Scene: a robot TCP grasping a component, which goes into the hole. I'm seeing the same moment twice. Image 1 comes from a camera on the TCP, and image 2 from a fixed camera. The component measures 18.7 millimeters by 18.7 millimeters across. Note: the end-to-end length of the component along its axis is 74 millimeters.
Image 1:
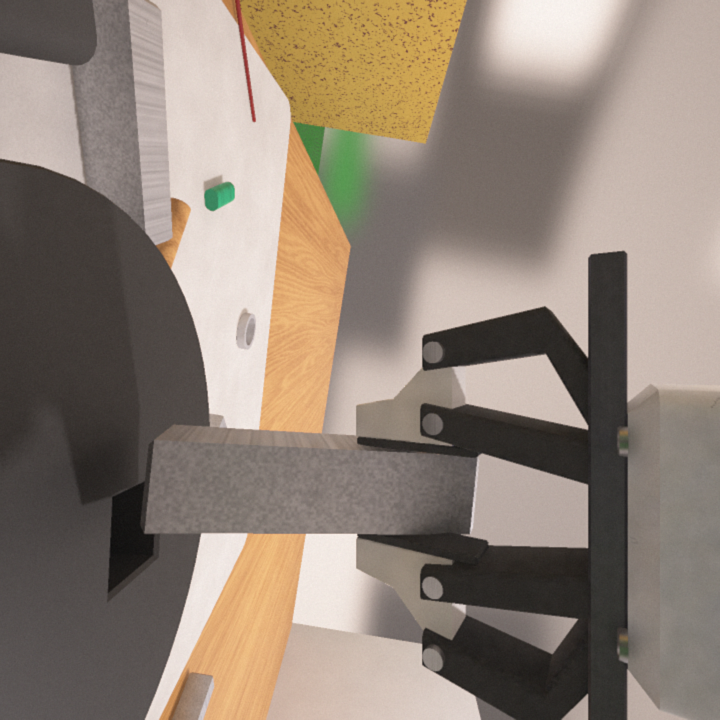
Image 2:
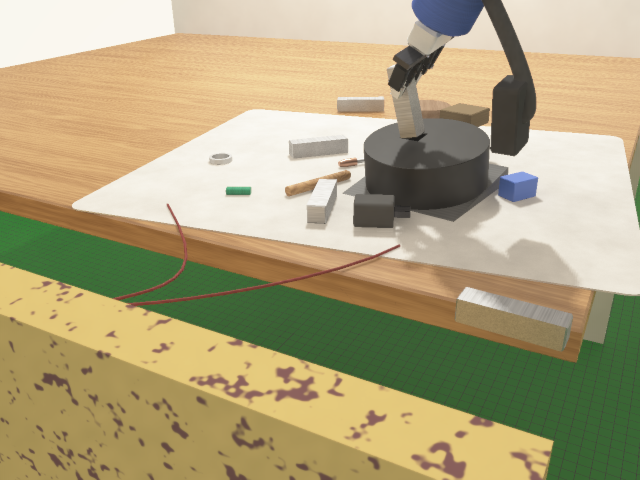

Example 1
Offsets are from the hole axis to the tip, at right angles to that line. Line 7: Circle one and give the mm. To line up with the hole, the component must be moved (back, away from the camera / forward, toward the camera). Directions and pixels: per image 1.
Back, away from the camera, 12.1 mm
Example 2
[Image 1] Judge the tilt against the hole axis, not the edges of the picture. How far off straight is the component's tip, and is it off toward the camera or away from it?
14°, toward the camera
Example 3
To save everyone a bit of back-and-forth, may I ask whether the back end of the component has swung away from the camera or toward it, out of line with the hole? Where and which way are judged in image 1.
Away
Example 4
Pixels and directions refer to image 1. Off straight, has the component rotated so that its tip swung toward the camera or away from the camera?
Toward the camera
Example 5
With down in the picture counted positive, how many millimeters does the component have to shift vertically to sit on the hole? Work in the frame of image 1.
12.1 mm
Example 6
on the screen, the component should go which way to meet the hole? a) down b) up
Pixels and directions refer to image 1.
a
